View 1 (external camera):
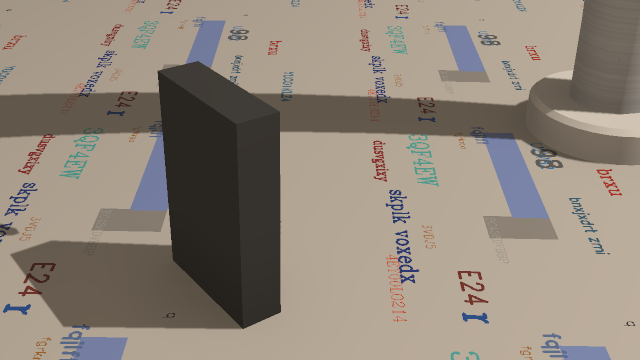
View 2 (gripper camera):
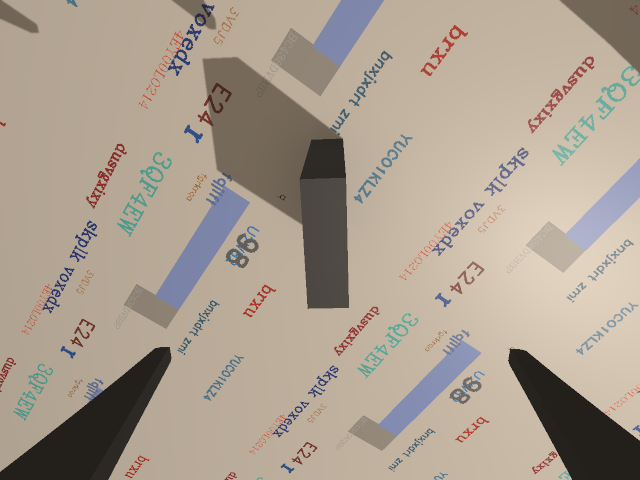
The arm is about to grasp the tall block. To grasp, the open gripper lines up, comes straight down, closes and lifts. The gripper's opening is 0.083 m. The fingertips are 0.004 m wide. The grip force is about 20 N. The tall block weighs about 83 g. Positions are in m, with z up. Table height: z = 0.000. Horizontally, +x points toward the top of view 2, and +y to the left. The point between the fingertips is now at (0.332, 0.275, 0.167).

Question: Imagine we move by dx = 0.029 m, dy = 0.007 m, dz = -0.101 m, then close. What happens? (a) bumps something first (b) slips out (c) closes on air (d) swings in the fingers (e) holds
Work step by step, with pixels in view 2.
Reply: Open fingertips: (224, 155) and (418, 153)
Their height above the table: 0.067 m
Way in: clear.
Between the pads: nothing. They close 0.002 m to the side of it.
Answer: c
